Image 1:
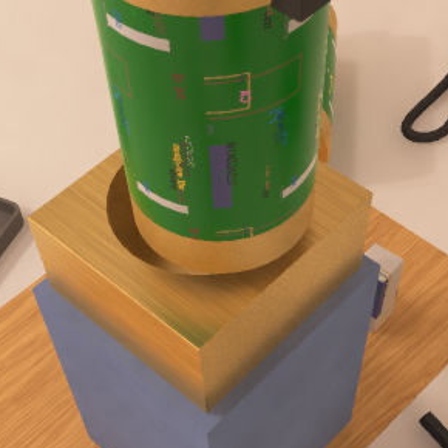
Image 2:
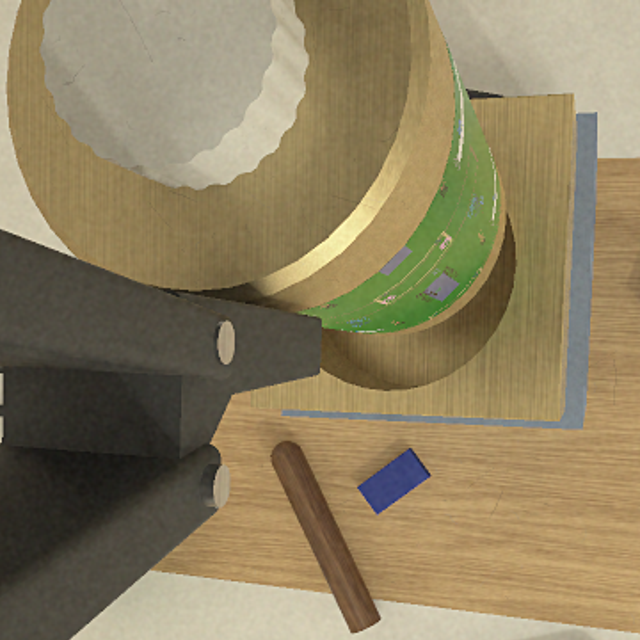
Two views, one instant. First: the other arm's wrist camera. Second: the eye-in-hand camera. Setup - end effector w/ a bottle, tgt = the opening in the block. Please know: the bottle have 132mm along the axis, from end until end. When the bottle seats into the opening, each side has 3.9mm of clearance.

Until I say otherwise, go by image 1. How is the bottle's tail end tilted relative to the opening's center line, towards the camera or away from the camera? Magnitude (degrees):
1 degree towards
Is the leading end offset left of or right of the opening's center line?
right
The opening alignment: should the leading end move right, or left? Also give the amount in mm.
6.6 mm left
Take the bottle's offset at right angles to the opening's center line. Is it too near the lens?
Yes
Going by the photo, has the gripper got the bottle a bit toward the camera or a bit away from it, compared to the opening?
A bit toward the camera, 9.1 mm.
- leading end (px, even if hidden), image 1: [223, 204]
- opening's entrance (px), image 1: [203, 197]
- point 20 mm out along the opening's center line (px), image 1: [200, 154]
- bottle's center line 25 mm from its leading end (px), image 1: [220, 150]
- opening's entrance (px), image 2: [388, 265]
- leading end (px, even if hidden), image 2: [390, 220]
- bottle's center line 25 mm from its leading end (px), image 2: [368, 203]
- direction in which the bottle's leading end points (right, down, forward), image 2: [0.26, -0.07, 0.96]
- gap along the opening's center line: 5.5 mm
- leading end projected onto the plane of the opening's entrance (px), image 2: [395, 223]
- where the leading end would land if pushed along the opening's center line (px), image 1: [224, 215]
